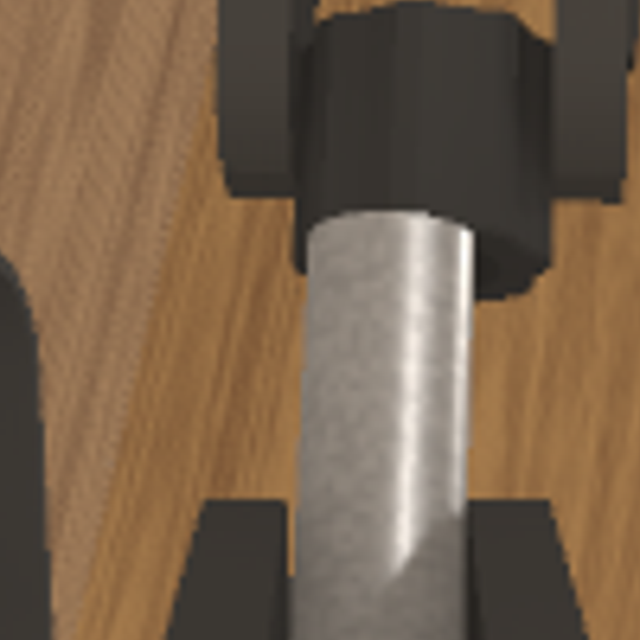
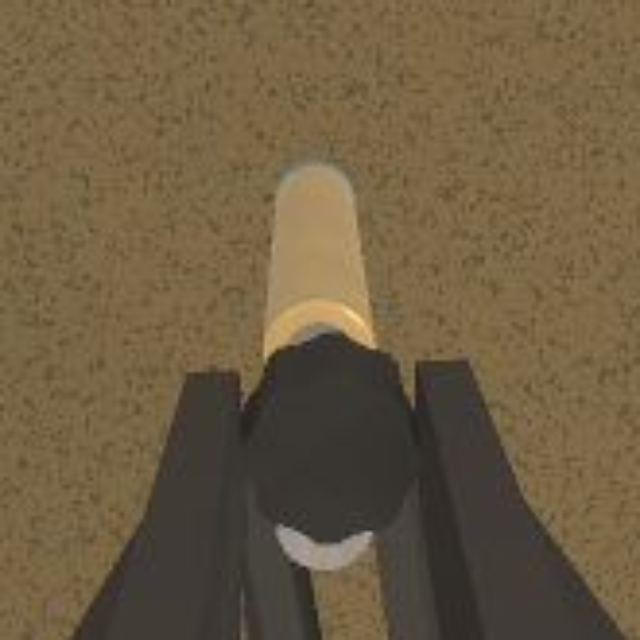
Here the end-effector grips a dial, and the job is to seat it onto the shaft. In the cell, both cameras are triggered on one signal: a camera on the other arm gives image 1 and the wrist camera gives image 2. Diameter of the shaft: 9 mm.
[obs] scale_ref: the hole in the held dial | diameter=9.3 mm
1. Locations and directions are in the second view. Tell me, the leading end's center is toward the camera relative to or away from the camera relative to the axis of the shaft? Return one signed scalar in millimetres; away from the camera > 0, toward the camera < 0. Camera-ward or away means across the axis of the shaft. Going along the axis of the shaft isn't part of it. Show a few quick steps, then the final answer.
The second view: leading end at (329, 411), shaft at (324, 525)
The first view: leading end at (421, 268), shaft at (391, 240)
Let g be the gap along the axis, d the offset away from the second view's camera, and s the offset to the right in the second view
s ≈ 0.8 mm
In the second view it looks -10.3 mm out along the axis: 0.35 g + 0.94 d - 0.01 s = -10.3
In the first view it looks -1.6 mm out along the axis: 0.94 g + 0.34 d + 0.03 s = -1.6
Solving: g = 2.6 mm, d = -11.9 mm
Answer: -11.9
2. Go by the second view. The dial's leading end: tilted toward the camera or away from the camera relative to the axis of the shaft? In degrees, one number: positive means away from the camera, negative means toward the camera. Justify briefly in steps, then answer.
Leading end at (329, 411)
10 mm back along its center line: (331, 446)
If it were straight, that would be at (331, 446)
The difference has a component of 0.0 px toward the camera
At about 11.14 px/mm, that's 0.0 / 11.14 = 0.0 mm
Its back end leans asin(0.0 / 10) = 0° that way
Answer: 0
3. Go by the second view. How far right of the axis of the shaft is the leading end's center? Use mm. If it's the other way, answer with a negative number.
+0.8
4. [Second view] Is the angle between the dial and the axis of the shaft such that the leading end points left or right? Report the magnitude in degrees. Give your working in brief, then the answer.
Leading end at (329, 411)
10 mm back along its center line: (331, 446)
If it were straight, that would be at (331, 446)
The difference has a component of 0.0 px left
At about 11.74 px/mm, that's 0.0 / 11.74 = 0.0 mm
Its back end leans asin(0.0 / 10) = 0° that way
Answer: 0°
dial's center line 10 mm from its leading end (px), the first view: (427, 109)
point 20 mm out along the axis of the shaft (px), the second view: (327, 609)
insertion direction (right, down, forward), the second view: [0.01, -0.22, 0.98]
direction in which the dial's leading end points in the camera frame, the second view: [0.01, -0.22, 0.98]
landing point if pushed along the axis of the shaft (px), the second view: (329, 403)
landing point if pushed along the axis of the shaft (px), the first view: (420, 311)
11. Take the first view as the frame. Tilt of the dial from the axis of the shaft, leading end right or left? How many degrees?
0°
